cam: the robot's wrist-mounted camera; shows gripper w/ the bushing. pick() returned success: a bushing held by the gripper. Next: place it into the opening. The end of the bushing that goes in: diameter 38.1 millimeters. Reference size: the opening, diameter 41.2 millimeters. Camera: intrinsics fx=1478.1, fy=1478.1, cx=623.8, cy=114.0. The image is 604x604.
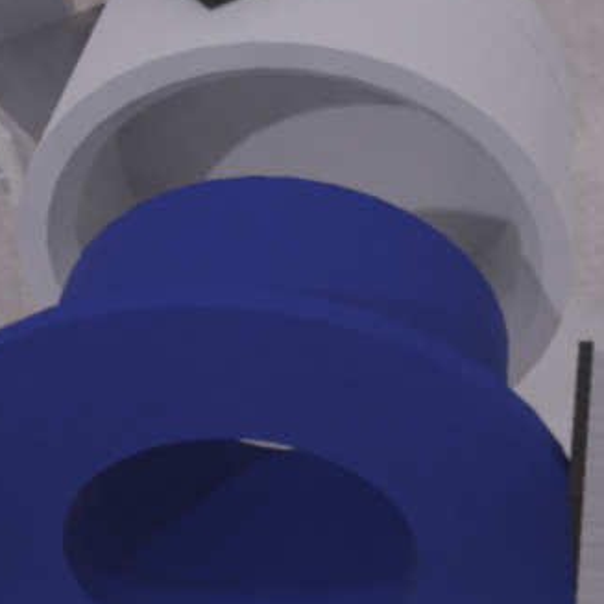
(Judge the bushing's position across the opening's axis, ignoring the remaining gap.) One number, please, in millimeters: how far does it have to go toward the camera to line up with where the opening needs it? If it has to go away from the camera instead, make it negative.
-1.0 mm
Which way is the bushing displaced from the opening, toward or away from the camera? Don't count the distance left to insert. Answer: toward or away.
toward
